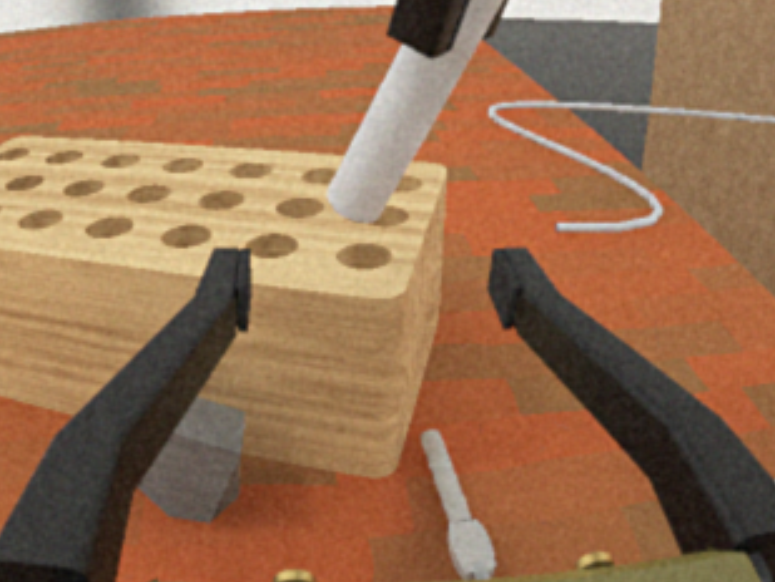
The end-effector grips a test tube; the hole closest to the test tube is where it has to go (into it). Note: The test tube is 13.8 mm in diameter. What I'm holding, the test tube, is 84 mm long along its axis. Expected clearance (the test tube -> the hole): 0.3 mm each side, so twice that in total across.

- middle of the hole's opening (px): (364, 255)
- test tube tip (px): (352, 205)
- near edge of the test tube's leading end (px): (349, 220)
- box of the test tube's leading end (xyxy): [328, 188, 375, 223]
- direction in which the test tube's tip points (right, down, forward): [-0.35, 0.70, 0.62]
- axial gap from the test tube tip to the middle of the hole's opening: 17.2 mm
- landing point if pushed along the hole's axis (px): (352, 268)

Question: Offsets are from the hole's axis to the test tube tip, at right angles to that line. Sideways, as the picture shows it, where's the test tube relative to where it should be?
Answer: Too far left

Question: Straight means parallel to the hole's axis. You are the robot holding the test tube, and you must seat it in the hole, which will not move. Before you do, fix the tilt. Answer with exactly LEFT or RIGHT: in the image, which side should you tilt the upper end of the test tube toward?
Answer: LEFT

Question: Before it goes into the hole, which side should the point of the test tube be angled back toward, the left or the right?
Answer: It should be angled back toward the right.

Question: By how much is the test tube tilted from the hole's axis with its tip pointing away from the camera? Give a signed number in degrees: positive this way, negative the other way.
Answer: 14

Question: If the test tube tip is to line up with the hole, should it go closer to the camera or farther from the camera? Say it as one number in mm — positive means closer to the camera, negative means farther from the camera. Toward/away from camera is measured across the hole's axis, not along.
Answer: -6.7

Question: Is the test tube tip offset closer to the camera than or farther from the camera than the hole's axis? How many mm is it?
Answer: closer, 6.7 mm
